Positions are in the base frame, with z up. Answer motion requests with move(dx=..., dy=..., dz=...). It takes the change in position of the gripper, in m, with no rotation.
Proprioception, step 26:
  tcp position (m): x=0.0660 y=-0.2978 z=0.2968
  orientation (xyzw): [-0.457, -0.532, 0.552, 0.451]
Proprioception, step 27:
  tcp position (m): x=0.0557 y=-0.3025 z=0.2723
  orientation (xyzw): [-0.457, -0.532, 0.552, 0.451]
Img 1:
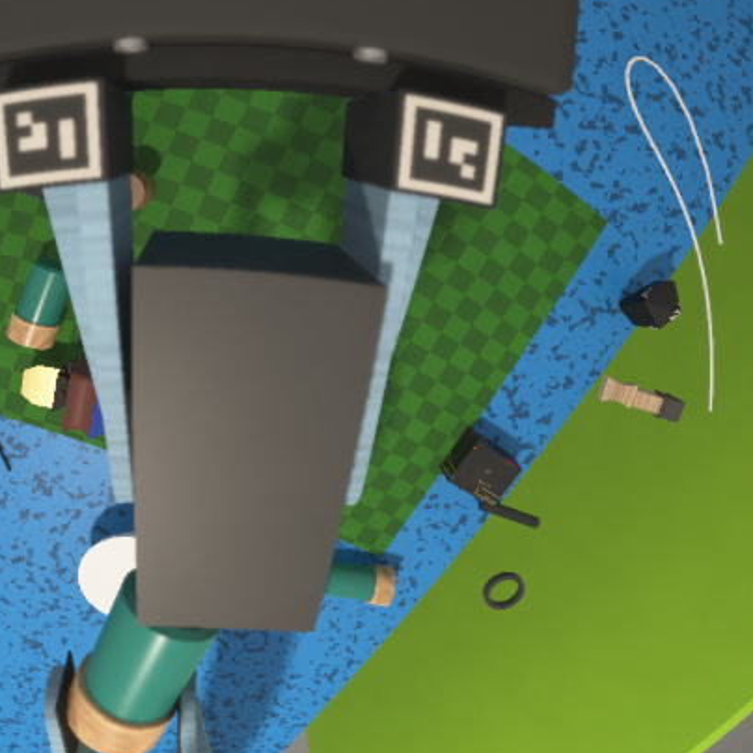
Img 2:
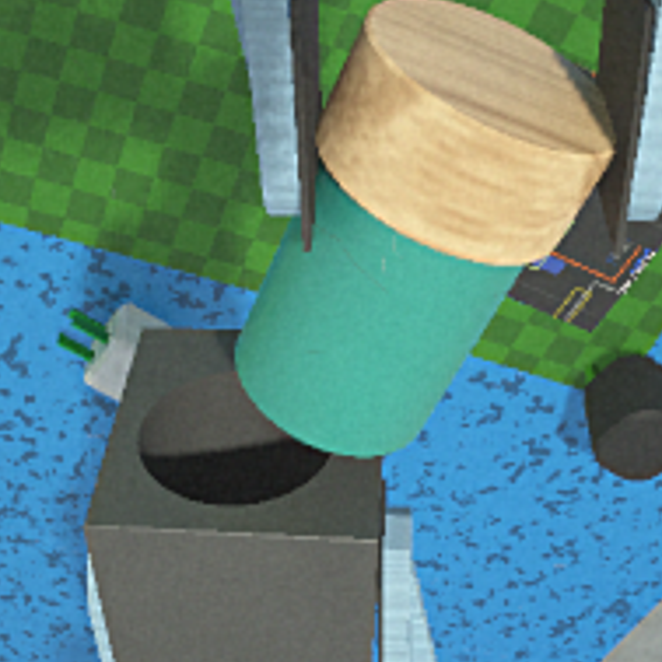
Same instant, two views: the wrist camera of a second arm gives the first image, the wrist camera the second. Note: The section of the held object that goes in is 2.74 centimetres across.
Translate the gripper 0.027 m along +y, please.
move(dx=0.0000, dy=0.0270, dz=0.0000)
